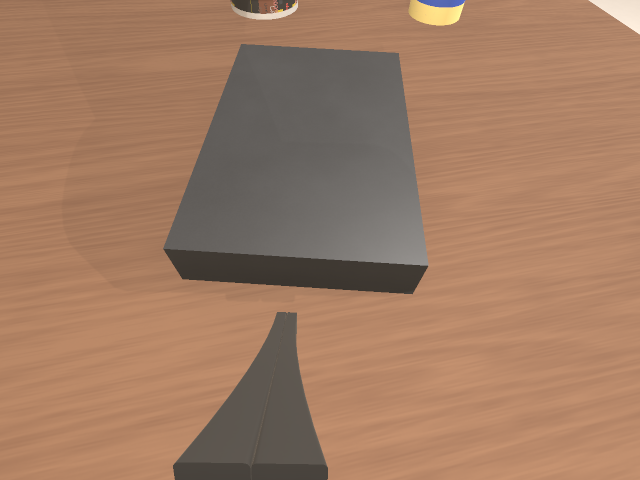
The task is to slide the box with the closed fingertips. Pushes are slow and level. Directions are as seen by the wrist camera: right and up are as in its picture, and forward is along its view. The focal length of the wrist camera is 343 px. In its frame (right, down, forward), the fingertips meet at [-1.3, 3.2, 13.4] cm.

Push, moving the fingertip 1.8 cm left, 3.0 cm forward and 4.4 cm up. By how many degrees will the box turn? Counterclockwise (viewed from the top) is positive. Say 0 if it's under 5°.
-8

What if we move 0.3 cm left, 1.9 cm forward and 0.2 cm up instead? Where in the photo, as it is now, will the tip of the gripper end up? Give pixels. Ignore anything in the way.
[285, 305]

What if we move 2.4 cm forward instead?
[292, 308]

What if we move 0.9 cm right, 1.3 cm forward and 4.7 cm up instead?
[312, 203]
